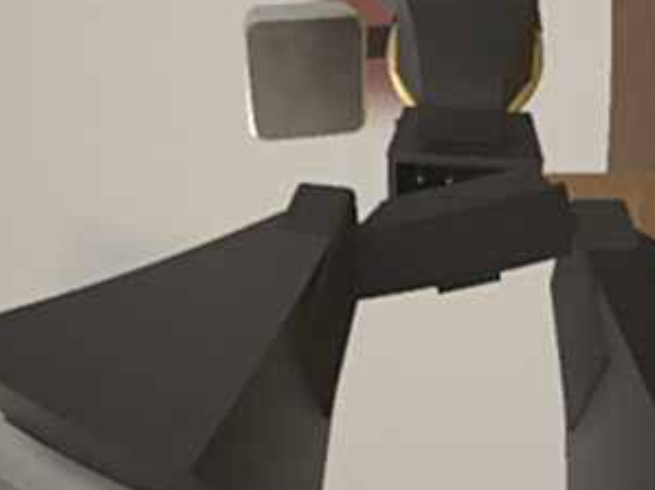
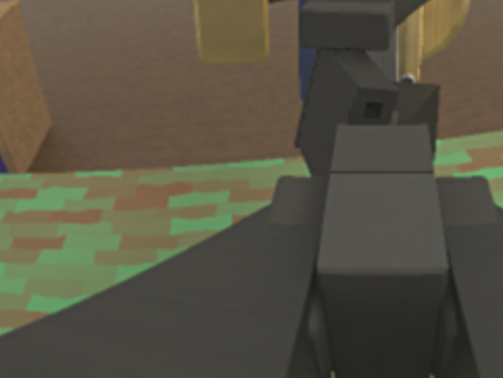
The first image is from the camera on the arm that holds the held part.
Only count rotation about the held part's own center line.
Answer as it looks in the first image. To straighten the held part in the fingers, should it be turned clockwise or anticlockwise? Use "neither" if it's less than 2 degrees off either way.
clockwise
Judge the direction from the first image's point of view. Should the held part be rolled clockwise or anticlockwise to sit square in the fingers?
clockwise
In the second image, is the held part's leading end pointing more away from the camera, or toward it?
toward
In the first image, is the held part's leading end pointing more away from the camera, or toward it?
away
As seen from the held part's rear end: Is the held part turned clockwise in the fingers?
no
